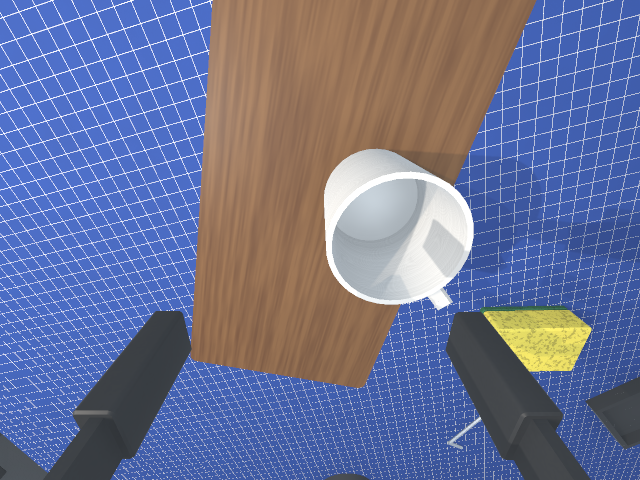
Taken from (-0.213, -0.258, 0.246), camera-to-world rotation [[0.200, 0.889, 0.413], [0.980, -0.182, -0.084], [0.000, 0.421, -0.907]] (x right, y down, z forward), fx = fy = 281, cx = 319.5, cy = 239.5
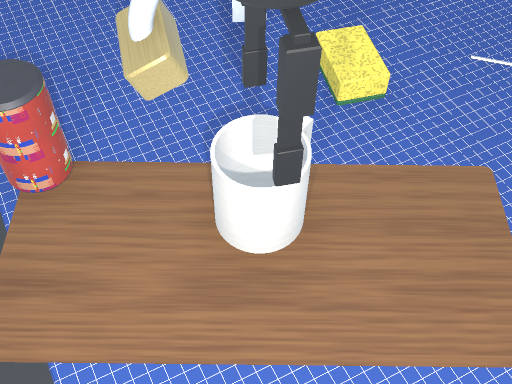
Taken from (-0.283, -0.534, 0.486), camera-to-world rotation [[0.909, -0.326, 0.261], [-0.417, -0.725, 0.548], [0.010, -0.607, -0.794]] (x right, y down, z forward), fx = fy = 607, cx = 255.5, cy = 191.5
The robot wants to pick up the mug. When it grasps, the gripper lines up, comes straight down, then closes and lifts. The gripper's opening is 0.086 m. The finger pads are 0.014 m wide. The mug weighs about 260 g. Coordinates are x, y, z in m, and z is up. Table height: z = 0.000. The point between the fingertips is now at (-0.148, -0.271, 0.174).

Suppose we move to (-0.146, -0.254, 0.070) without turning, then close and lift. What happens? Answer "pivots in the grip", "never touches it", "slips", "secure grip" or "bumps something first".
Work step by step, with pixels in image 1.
Open fingertips: (280, 216) and (409, 217)
Their height above the table: 0.070 m
Way in: clear.
The fingers overlap it by 0.026 m from their tips.
Width at the pads: 0.006 m
Once gripped, the pads press on it about 5° from head-on.
Weight: about 260 g
Center of mass: (384, 219), 0.046 m horizontally from the middle of where it's gripped
The pads can hold that.
Answer: secure grip
